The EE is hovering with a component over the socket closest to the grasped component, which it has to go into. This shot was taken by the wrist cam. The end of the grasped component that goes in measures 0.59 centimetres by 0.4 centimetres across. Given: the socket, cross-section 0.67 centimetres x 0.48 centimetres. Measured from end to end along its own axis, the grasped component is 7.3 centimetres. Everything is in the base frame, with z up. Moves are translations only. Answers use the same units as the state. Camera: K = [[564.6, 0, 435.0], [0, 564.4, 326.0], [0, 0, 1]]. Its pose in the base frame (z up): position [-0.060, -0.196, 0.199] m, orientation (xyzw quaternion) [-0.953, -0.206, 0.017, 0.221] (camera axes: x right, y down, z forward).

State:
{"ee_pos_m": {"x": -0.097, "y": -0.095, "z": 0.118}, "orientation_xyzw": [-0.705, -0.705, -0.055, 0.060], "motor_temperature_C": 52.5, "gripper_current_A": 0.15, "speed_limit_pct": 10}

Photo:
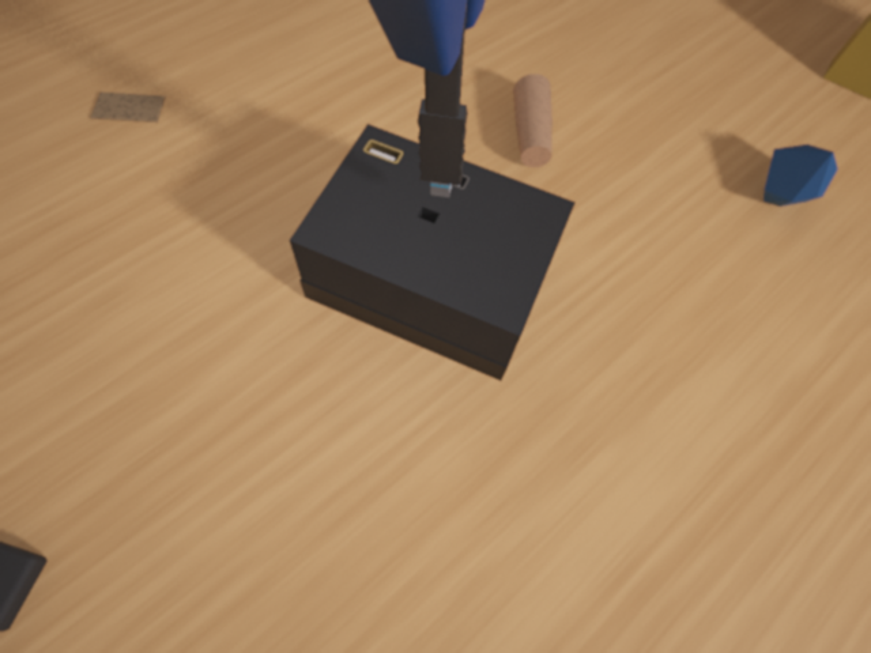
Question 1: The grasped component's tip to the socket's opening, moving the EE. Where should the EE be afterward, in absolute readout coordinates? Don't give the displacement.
{"x": -0.101, "y": -0.095, "z": 0.103}

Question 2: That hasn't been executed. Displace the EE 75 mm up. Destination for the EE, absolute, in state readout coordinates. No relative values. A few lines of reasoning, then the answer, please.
Now at {"x": -0.097, "y": -0.095, "z": 0.118}
Move by {"x": 0.000, "y": 0.000, "z": 0.075}
x: -0.097 + 0.000 = -0.097
y: -0.095 + 0.000 = -0.095
z: 0.118 + 0.075 = 0.193
So: {"x": -0.097, "y": -0.095, "z": 0.193}

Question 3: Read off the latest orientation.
[-0.705, -0.705, -0.055, 0.060]
